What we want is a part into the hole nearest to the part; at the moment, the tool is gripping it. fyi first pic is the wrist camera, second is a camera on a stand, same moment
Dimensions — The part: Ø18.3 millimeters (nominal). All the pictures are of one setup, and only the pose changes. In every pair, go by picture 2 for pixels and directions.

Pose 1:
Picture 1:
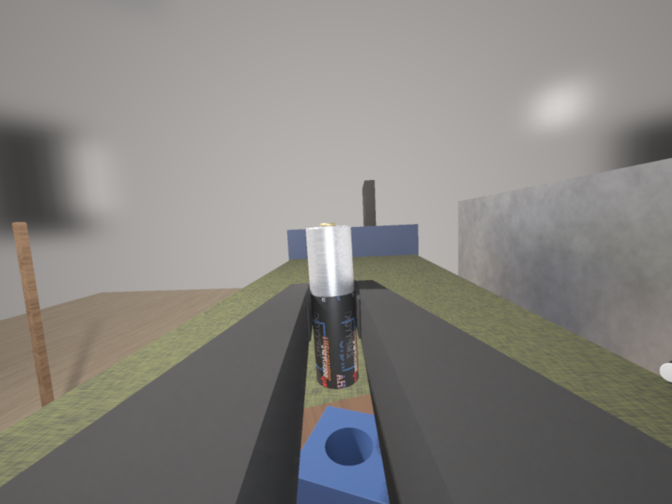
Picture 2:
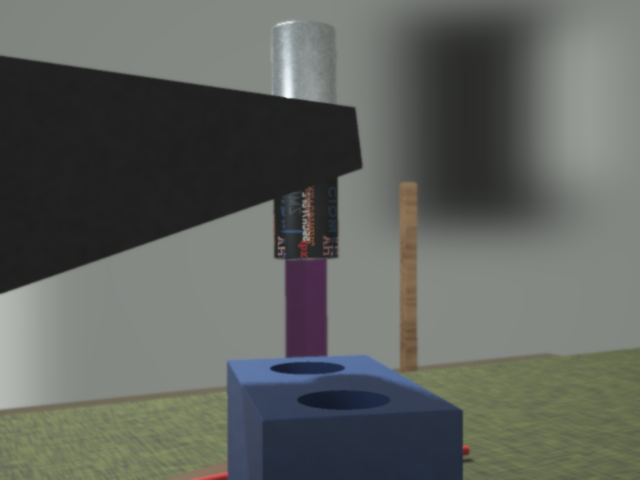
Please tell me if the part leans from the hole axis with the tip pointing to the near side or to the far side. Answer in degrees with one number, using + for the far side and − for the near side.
-0.7

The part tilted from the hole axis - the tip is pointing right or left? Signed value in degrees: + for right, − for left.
0.4

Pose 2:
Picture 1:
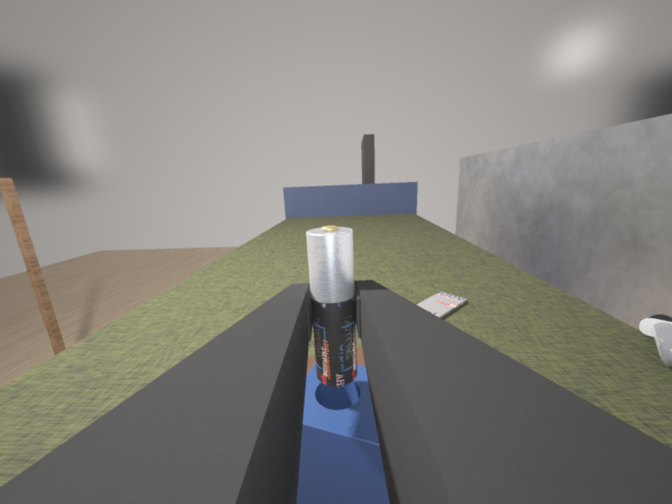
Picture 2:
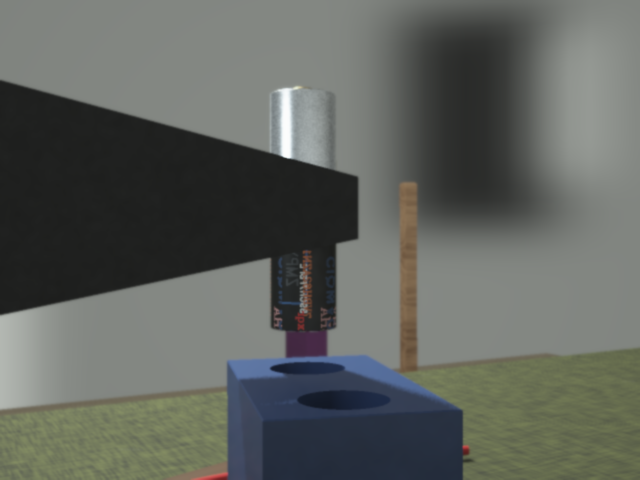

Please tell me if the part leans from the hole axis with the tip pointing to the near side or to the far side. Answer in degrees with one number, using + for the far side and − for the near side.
-0.4

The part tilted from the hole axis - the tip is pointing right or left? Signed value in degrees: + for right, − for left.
-0.2

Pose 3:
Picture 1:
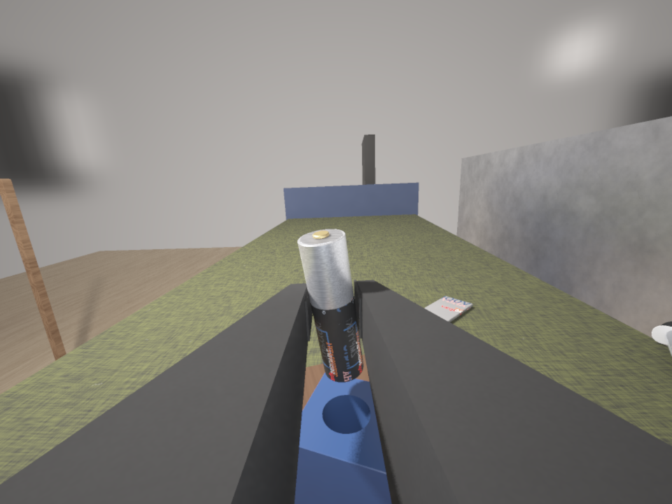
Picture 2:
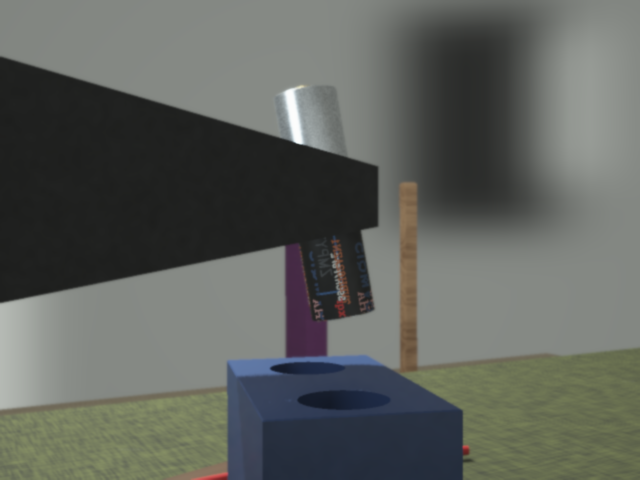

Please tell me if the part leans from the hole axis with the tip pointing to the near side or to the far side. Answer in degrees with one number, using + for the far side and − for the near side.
-1.0

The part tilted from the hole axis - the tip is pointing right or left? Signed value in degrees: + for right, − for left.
9.7

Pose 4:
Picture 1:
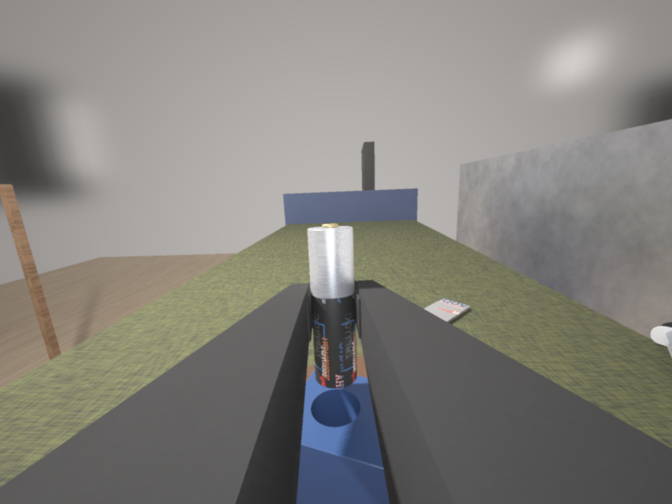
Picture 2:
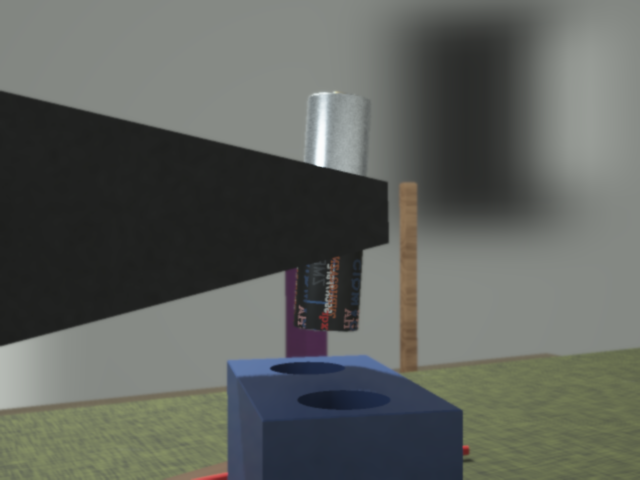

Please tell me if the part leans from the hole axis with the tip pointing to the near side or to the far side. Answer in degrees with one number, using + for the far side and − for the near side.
-2.2

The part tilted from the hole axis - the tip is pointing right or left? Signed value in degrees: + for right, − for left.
-3.8

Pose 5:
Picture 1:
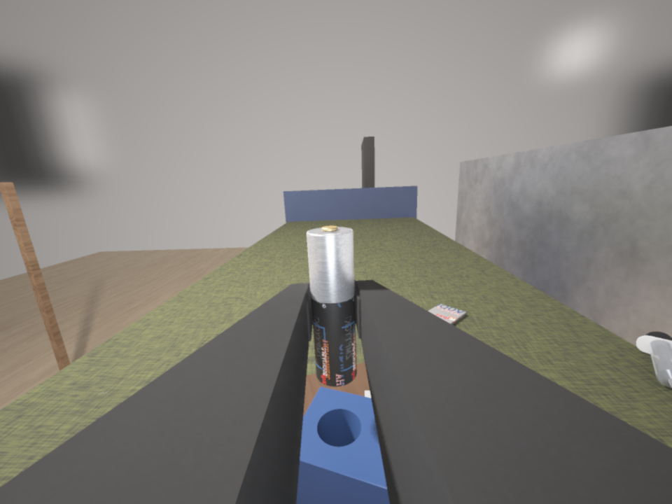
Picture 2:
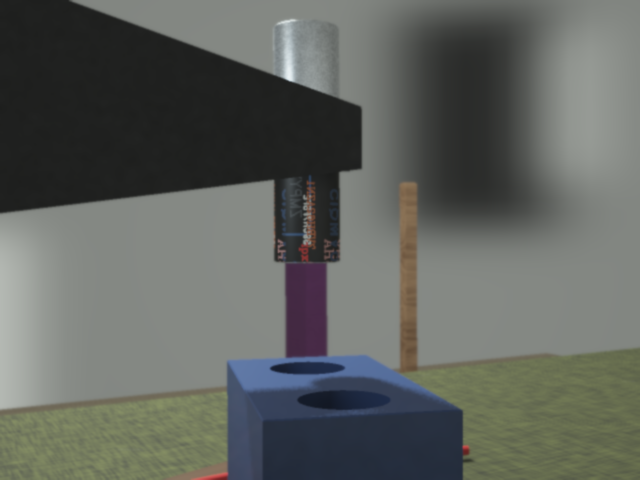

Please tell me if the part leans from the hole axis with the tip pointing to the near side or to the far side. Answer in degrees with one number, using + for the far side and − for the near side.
0.0

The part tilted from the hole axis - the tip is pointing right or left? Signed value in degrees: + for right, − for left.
0.0

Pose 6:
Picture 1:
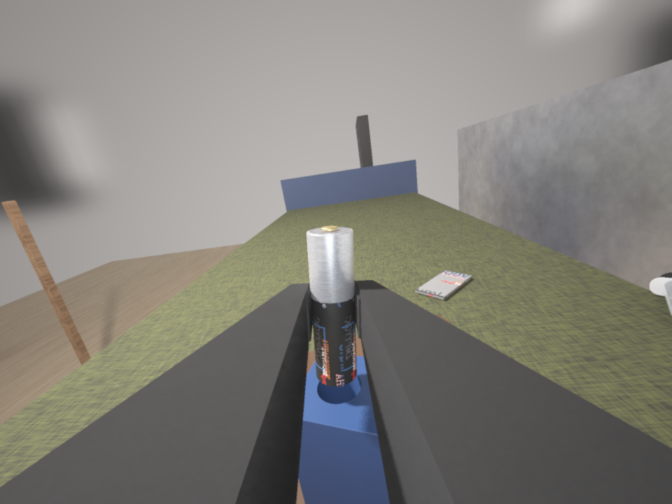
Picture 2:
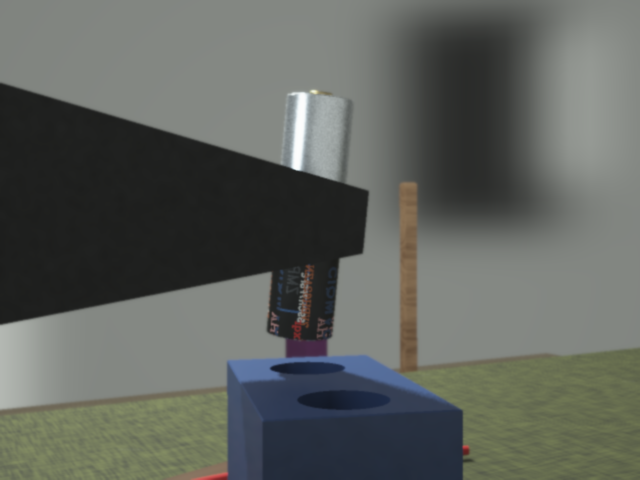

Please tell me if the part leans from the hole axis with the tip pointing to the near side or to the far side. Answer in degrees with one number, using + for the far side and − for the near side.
3.9

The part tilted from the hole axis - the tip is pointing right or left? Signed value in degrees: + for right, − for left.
-5.4
